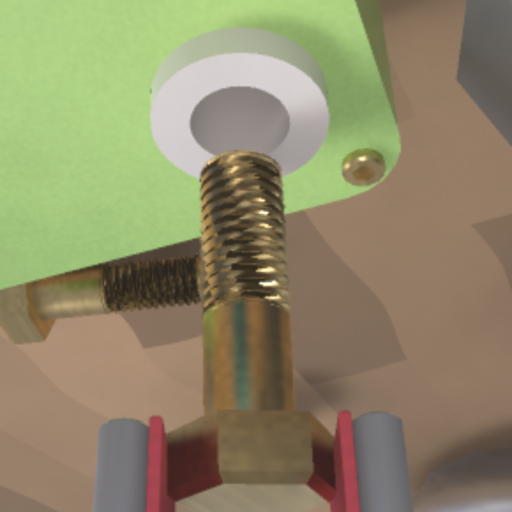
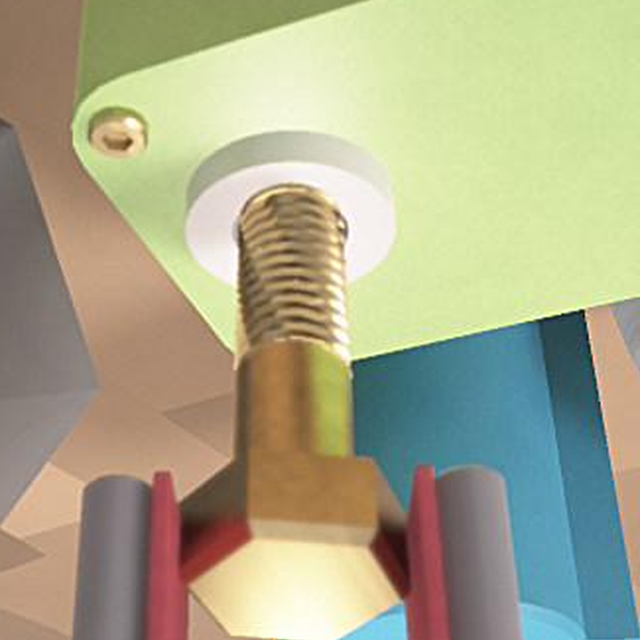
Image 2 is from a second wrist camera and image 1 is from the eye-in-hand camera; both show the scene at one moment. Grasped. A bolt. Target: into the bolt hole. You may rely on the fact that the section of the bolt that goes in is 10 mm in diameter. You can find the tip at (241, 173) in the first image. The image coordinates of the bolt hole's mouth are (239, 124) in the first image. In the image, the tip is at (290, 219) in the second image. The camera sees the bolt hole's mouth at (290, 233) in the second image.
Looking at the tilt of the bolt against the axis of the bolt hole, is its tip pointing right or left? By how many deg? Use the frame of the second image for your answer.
right, 1°

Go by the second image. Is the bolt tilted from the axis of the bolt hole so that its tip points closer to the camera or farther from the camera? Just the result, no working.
farther

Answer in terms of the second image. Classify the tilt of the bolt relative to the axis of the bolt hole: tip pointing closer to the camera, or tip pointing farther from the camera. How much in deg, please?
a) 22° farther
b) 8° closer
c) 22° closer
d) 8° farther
d

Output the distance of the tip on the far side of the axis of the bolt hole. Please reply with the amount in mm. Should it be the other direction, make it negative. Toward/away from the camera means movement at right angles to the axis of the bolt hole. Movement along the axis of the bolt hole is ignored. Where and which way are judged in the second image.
-5.2

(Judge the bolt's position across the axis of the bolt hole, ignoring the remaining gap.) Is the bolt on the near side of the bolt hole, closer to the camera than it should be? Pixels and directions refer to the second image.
Yes
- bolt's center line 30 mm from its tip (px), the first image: (249, 413)
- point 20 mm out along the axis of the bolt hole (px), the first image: (243, 265)
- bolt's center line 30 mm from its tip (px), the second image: (294, 485)
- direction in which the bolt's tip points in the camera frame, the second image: [-0.01, -0.78, 0.63]
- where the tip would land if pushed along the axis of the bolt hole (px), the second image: (290, 198)
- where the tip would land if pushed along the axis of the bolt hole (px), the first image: (240, 157)
